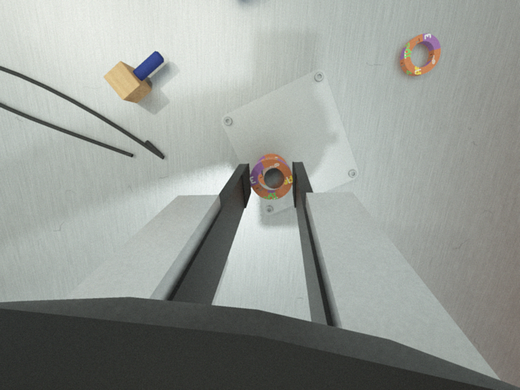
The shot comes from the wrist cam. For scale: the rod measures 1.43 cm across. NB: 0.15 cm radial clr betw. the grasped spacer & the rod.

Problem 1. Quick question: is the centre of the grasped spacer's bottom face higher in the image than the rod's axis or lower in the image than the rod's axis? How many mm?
1.3 mm higher

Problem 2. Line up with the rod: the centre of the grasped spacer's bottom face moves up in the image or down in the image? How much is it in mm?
1.3 mm down
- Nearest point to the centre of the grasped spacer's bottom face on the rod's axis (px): [274, 179]

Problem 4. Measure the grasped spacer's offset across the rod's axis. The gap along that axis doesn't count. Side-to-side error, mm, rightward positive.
-2.2 mm

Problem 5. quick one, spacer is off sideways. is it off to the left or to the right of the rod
to the left
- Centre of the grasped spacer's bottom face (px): [271, 177]
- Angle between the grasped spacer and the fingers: 0°
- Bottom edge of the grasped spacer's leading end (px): [271, 196]
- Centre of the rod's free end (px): [274, 178]
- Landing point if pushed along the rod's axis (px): [271, 176]

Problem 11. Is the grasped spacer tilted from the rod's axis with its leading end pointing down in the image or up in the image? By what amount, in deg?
Can't tell exactly from this view: somewhere between 16° up and 14° down. A closer look or another angle would help.

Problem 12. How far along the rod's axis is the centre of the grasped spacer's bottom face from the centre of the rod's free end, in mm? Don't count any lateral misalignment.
Unclear from nearly end-on: roughly 0 to 6 mm. A side view would settle it.
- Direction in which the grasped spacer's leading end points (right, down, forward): [0.09, -0.39, 0.92]

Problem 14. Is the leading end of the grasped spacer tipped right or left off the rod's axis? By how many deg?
Hard to tell from this view: probably between 17° left and 12° right. A closer look or another angle would help.
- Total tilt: 9°
